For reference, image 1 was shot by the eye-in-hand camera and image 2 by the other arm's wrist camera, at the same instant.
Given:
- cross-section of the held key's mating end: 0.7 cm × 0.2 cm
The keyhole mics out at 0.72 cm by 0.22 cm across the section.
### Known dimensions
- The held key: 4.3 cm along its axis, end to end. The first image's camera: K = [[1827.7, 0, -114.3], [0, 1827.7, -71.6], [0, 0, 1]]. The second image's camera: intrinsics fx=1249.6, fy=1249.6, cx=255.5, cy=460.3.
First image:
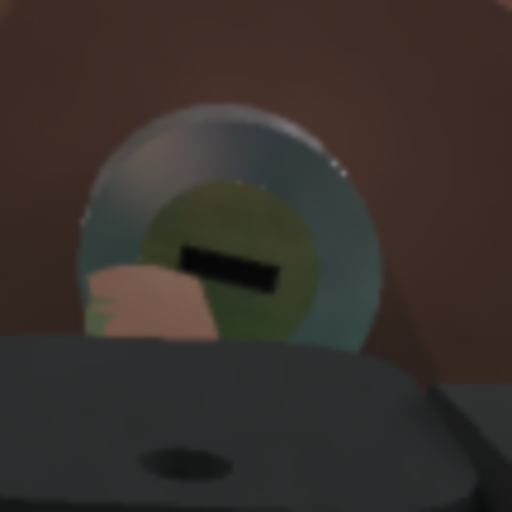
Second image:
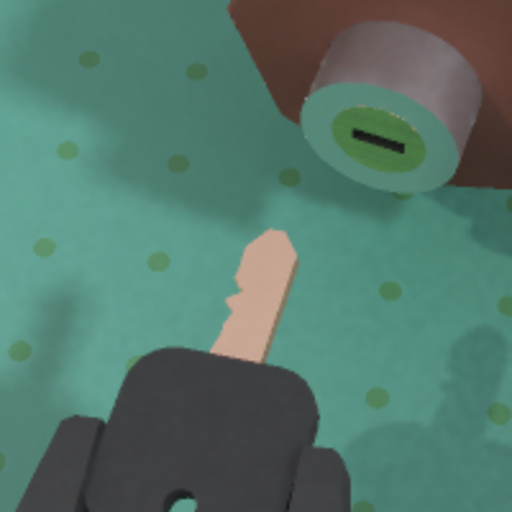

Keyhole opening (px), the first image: (228, 269)
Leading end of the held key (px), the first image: (137, 280)
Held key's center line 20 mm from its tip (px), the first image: (157, 374)
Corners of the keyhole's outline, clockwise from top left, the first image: (181, 243), (280, 266), (274, 295), (175, 272)
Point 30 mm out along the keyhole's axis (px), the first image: (252, 377)
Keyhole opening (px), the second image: (378, 140)
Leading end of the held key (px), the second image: (278, 234)
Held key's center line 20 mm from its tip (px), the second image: (229, 374)
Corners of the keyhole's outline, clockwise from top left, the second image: (352, 127), (405, 143), (403, 153), (351, 137)
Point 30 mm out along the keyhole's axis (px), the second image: (299, 333)
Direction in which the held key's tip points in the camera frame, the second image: [0.30, -0.90, 0.32]
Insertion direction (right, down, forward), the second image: [0.36, -0.87, 0.33]
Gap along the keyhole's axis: 0.0187 m
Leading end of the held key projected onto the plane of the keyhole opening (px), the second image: (329, 118)
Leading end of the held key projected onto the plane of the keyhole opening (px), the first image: (138, 227)
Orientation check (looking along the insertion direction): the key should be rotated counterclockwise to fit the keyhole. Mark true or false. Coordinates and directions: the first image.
False
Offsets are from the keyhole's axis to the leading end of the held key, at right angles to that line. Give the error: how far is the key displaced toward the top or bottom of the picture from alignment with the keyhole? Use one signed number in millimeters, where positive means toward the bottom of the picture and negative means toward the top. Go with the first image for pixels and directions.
-2.9 mm
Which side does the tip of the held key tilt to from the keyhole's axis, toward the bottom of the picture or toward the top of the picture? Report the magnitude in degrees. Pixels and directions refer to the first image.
Up, 2°
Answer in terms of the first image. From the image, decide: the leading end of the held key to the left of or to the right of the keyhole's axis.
Left
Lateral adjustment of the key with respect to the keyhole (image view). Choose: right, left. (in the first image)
Right
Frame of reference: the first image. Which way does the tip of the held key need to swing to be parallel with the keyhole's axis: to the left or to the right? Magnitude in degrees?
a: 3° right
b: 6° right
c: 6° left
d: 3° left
a
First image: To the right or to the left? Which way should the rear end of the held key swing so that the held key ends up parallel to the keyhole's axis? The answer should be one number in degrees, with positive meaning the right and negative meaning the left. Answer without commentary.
-3
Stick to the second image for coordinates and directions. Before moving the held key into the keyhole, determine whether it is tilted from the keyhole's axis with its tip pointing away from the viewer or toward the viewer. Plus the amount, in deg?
Toward, 1°
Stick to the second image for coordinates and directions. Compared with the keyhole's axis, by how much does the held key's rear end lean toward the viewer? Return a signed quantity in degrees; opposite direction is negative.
-1
